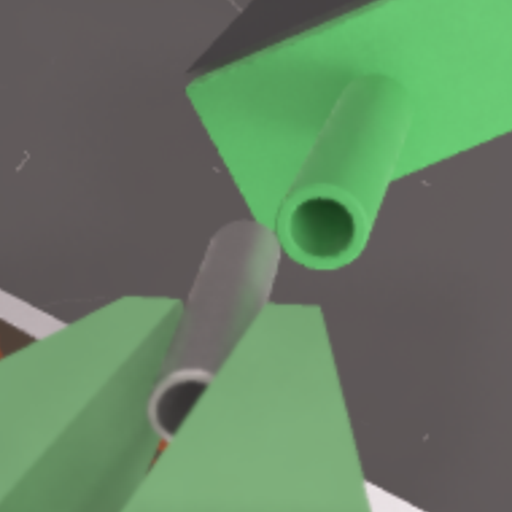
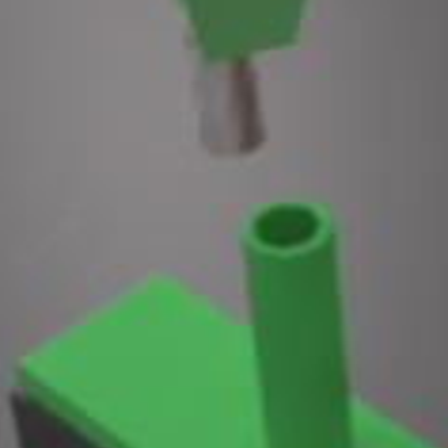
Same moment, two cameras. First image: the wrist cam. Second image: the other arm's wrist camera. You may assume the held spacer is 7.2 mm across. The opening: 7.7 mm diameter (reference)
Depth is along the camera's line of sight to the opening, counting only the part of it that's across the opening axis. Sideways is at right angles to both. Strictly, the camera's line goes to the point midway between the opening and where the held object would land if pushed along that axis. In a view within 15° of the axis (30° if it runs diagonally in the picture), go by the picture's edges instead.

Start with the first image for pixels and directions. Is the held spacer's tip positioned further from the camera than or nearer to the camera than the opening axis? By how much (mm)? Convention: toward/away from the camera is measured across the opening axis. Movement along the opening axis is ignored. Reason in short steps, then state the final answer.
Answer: The first image: leading end at (244, 252), opening at (321, 228)
The second image: leading end at (233, 140), opening at (286, 225)
Let g be the gap along the axis, d the offset away from the first image's camera, and s the offset to the right in the first image
s ≈ -6.3 mm
In the first image it looks 5.0 mm out along the axis: 0.49 g + 0.87 d + 0.04 s = 5.0
In the second image it looks 10.0 mm out along the axis: 0.79 g - 0.13 d + 0.6 s = 10.0
Solving: g = 16.9 mm, d = -3.5 mm
So: 3.5 mm nearer
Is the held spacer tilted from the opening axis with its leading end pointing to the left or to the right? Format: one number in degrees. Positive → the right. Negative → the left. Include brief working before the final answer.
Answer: Leading end at (244, 252)
20 mm back along its center line: (206, 364)
If it were straight, that would be at (181, 364)
The difference has a component of 22.7 px to the right
At about 11.45 px/mm, that's 22.7 / 11.45 = 2.0 mm
Its rear end leans asin(2.0 / 20) = 6° that way, so its leading end points to the left
So: -6
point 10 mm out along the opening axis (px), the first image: (301, 271)
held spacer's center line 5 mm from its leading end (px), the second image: (227, 100)
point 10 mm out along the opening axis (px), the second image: (279, 156)
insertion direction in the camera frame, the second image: [0.04, 0.83, 0.56]
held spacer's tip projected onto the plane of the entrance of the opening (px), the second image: (248, 259)
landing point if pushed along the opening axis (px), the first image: (285, 180)
